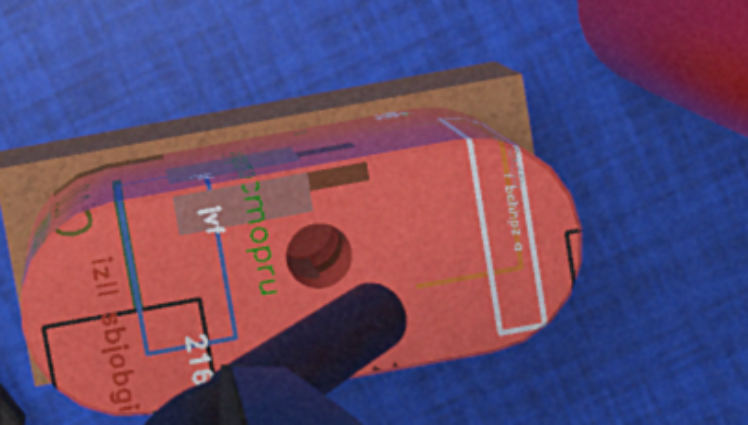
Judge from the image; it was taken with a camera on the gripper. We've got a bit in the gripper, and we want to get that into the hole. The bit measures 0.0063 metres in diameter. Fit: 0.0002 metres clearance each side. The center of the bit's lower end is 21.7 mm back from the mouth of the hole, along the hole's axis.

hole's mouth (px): [319, 255]
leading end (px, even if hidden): [376, 314]
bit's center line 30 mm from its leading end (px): [222, 416]
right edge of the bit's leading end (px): [403, 319]
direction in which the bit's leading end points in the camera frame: [0.51, -0.14, 0.85]
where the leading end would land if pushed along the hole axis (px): [342, 262]
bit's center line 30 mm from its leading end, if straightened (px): [442, 414]
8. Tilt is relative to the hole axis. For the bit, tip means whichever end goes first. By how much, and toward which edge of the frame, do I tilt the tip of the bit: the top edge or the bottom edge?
3° toward the bottom edge
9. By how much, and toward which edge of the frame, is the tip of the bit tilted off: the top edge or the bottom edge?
3° toward the top edge
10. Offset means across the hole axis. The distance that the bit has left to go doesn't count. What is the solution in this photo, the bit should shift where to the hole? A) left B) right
A
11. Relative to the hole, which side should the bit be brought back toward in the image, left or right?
Left
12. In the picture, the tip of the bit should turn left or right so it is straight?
left
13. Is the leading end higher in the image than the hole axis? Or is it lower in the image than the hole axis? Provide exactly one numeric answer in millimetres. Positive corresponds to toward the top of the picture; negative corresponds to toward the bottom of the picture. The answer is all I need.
-0.7
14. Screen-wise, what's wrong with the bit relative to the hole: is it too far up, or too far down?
It's too far down on the screen.
